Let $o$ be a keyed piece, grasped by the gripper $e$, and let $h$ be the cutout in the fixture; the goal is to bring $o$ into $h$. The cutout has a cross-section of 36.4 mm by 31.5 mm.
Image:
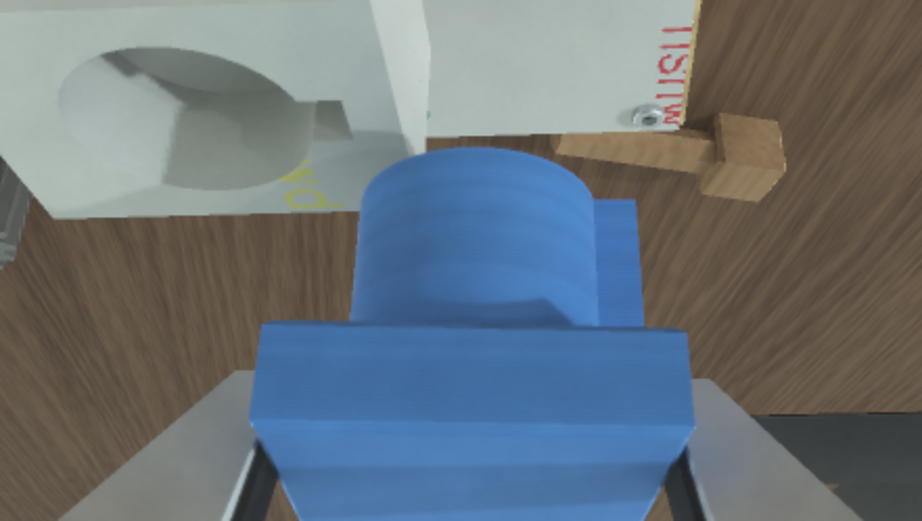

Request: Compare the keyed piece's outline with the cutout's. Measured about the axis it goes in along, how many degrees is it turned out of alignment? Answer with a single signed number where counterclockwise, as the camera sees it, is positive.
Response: -5.4 degrees
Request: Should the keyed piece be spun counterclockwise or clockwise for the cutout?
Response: Counterclockwise
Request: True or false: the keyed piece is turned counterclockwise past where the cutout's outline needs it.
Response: False
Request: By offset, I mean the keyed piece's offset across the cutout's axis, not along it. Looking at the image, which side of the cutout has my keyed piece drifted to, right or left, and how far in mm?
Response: Right, 38.1 mm
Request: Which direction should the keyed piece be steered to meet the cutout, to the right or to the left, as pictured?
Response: It should be steered to the left.
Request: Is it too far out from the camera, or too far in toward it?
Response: Too far out from the camera, 1.6 mm.
